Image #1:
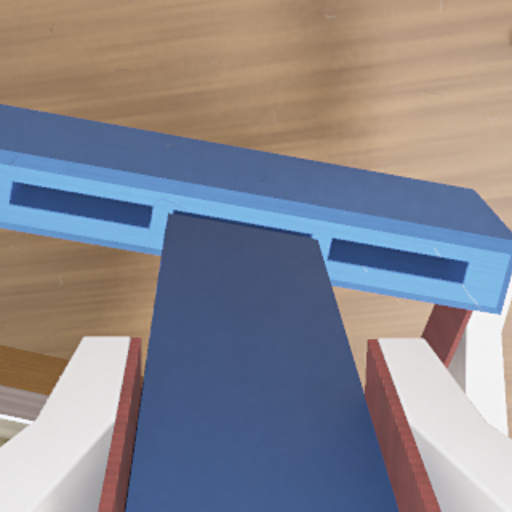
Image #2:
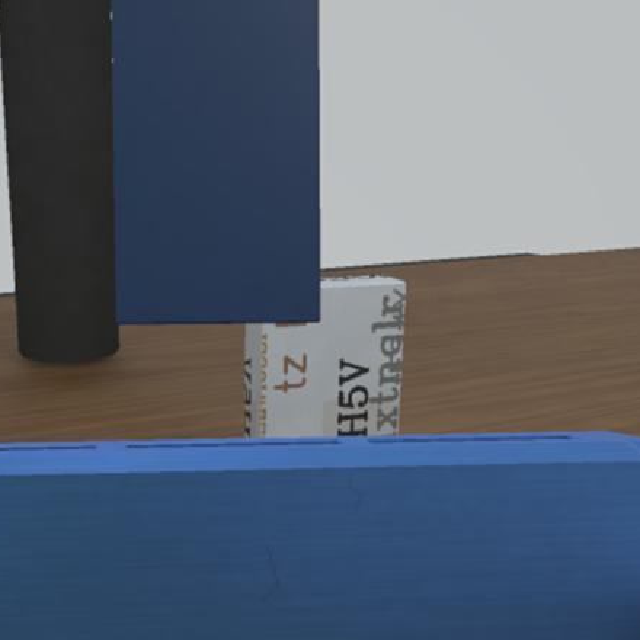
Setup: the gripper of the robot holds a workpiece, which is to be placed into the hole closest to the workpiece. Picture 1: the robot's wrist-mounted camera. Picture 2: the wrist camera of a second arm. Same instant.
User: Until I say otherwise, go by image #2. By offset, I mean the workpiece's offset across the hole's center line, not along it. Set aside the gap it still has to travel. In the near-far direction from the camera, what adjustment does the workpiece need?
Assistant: Move it nearer the camera.

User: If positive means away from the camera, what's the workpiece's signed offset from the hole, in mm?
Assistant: +4.0 mm

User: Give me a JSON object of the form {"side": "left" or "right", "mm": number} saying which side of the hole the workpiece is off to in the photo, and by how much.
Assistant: {"side": "left", "mm": 1.6}
